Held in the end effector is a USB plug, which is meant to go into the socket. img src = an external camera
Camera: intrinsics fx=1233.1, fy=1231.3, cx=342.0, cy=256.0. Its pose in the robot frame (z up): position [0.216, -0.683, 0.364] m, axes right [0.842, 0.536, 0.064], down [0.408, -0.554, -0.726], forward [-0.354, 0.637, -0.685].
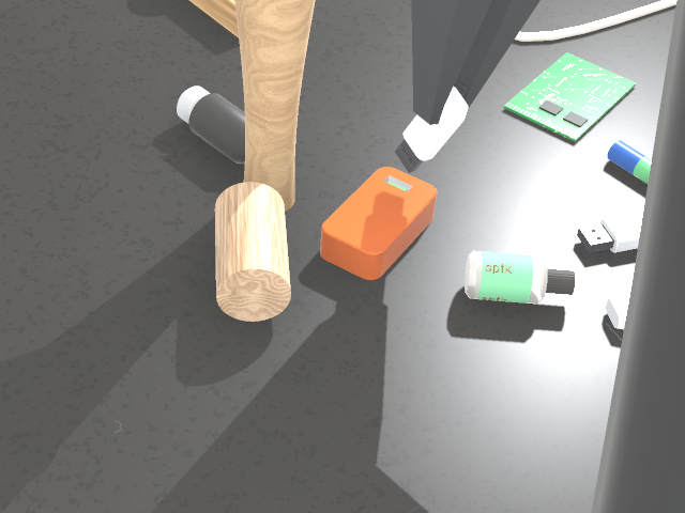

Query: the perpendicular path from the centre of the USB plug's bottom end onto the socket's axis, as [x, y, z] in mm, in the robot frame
[-0.5, -2.9, 0.0]
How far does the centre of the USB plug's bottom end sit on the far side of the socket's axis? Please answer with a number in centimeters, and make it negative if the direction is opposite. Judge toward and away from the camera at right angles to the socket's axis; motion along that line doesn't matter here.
+0.2
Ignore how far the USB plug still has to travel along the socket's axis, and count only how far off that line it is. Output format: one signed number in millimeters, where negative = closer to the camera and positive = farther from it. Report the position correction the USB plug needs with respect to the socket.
-2
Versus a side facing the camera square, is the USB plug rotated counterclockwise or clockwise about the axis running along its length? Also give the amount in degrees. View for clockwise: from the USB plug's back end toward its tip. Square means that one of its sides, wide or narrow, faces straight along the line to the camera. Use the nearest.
clockwise, 24.1 degrees
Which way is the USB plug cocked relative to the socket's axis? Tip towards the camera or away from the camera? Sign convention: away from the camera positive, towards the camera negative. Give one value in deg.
+9.4
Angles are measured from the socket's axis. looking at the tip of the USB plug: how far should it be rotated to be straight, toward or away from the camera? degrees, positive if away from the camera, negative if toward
-9.4°
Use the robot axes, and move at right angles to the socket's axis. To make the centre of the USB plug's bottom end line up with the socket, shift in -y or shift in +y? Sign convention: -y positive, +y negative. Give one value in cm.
+0.3
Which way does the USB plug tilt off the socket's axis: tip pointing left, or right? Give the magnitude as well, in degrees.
left, 22.5 degrees
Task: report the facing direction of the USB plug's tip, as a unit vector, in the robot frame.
[-0.41, -0.03, -0.91]
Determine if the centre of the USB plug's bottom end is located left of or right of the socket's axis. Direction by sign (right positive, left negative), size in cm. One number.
+0.2
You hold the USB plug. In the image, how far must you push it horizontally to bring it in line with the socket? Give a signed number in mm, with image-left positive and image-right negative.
+2 mm
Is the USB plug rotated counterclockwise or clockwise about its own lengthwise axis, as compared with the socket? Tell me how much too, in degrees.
clockwise, 19.3 degrees
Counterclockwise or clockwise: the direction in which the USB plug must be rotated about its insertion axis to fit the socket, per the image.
counterclockwise
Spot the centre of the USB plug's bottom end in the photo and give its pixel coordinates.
[404, 161]
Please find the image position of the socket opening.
[398, 183]
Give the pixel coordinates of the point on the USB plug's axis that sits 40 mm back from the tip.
[449, 106]
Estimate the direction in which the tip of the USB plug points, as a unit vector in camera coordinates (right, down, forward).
[-0.42, 0.51, 0.75]
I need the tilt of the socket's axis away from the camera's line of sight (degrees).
50.4 degrees
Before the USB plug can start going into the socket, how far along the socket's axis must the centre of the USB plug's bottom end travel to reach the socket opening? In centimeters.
1.1 cm
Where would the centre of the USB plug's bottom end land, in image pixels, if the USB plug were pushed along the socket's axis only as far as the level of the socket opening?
[402, 180]
